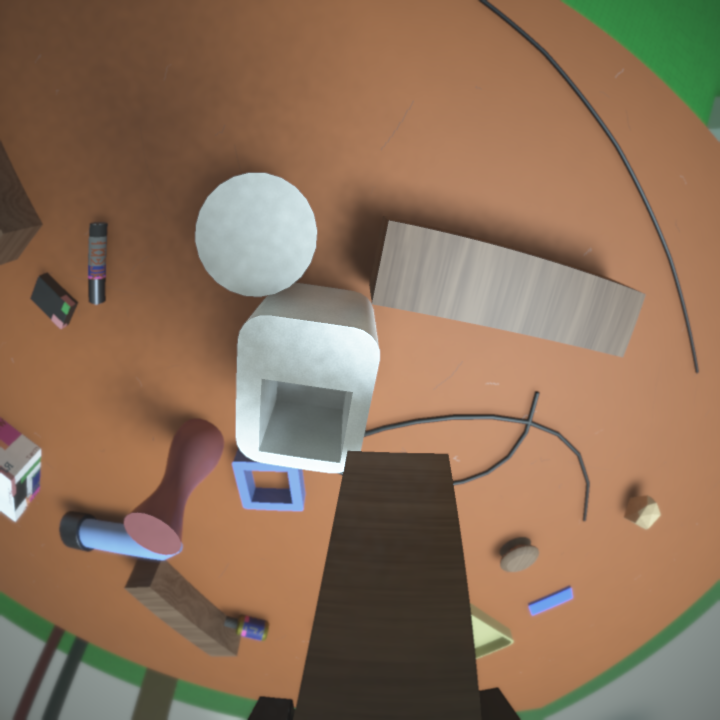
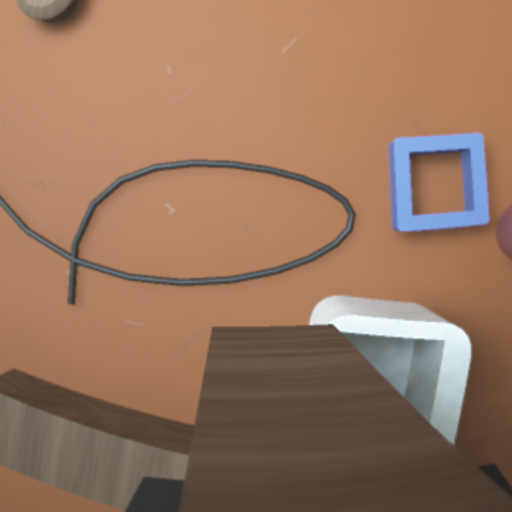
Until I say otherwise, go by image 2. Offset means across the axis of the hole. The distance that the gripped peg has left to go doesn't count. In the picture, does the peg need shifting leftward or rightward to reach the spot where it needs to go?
It needs shifting rightward.

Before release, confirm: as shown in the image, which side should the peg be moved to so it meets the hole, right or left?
Right

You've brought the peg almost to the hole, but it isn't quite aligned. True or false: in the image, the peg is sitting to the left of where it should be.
True

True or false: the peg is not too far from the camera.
True

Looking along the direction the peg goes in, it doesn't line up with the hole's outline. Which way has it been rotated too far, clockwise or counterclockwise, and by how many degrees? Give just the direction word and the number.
counterclockwise 10

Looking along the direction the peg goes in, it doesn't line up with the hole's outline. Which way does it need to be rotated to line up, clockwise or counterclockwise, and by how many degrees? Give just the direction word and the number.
clockwise 10

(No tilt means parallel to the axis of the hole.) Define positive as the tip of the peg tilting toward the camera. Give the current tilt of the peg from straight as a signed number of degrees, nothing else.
2

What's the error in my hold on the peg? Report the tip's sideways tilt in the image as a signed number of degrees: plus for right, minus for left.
-5°
